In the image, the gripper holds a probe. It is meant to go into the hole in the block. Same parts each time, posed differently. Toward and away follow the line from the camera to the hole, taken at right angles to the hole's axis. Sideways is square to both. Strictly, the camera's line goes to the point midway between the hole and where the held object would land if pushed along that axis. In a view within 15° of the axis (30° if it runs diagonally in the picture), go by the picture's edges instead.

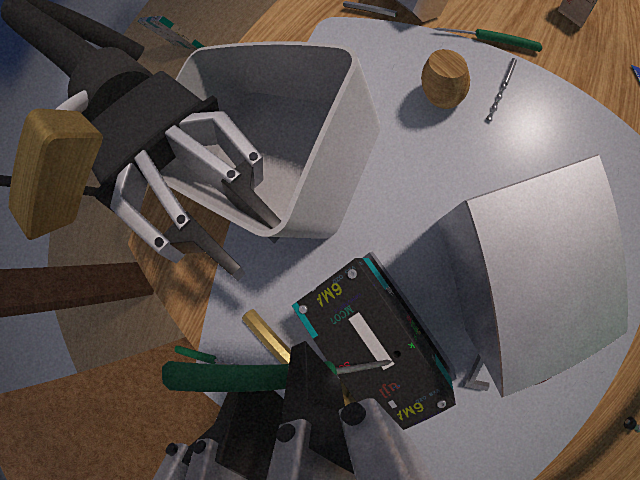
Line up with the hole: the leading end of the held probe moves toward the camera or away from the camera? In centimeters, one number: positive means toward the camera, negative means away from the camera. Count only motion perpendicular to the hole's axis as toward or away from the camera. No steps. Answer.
0.38

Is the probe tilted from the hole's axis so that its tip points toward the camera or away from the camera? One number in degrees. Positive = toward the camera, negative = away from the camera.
-3

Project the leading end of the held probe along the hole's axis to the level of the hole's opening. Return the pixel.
[392, 360]

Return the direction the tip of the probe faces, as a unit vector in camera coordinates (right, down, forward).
[0.82, 0.20, 0.54]

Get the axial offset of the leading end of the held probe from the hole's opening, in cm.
0.03 cm

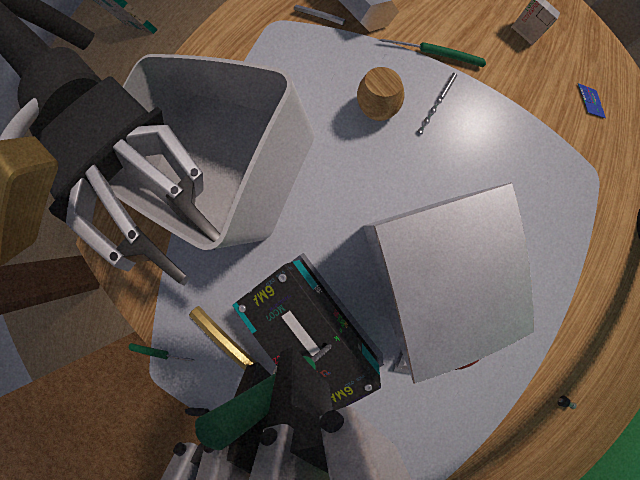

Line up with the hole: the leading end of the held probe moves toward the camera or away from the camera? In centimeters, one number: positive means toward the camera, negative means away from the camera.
-0.32

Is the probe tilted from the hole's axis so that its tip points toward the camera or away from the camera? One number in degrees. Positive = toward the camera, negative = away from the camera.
-6

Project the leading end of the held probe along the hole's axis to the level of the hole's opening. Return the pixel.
[331, 343]

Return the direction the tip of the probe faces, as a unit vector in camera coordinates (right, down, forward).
[0.31, 0.16, 0.94]

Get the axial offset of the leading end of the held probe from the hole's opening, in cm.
0.26 cm

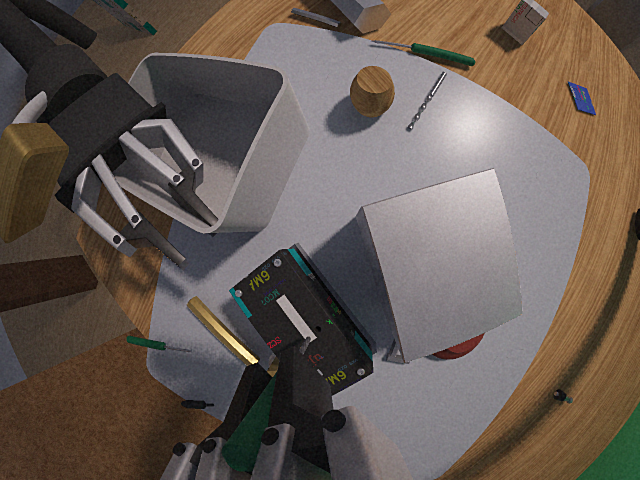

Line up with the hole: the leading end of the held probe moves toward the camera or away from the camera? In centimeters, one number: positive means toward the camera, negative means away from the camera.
0.33

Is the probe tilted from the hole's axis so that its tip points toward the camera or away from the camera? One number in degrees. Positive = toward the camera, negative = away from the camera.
-4

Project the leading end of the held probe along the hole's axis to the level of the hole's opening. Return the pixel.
[312, 332]

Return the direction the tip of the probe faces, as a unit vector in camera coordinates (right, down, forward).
[0.12, 0.07, 0.99]

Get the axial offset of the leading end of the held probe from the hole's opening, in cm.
0.70 cm

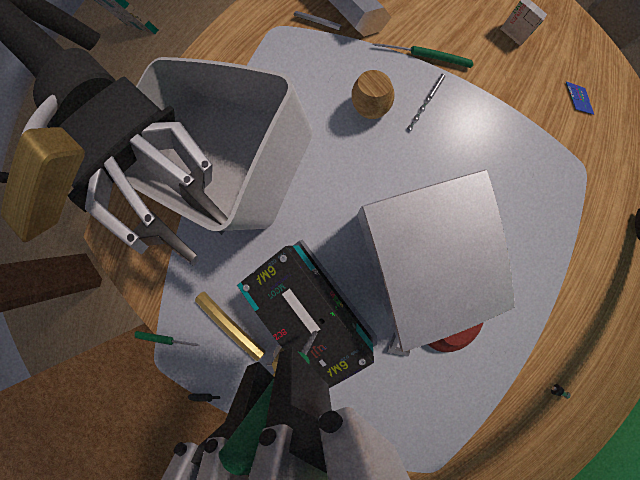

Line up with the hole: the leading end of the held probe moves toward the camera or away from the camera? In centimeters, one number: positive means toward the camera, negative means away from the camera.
0.00

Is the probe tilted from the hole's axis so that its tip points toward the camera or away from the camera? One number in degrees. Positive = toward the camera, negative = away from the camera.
0

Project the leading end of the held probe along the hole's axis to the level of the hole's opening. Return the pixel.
[321, 321]

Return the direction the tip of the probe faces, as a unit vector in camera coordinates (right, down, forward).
[0.17, 0.01, 0.99]

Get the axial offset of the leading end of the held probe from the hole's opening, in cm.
1.66 cm

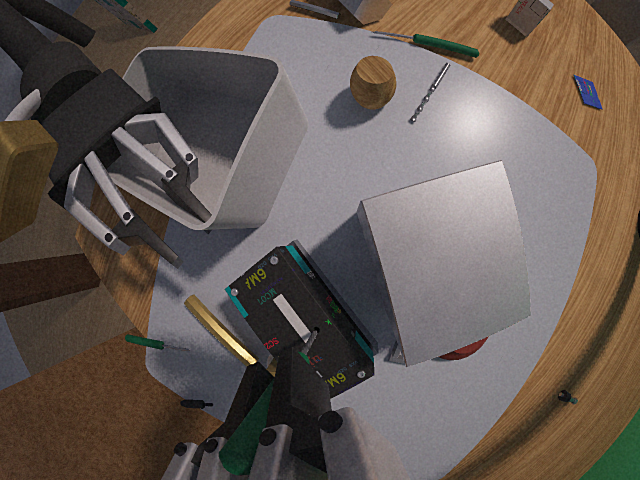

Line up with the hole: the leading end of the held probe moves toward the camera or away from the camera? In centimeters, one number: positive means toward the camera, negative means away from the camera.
-0.02

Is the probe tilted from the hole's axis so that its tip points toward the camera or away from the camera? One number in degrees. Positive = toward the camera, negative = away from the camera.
0

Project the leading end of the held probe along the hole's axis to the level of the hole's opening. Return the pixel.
[316, 330]

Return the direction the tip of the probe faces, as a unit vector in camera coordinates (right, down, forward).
[0.17, 0.01, 0.99]

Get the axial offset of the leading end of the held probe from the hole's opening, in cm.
0.08 cm
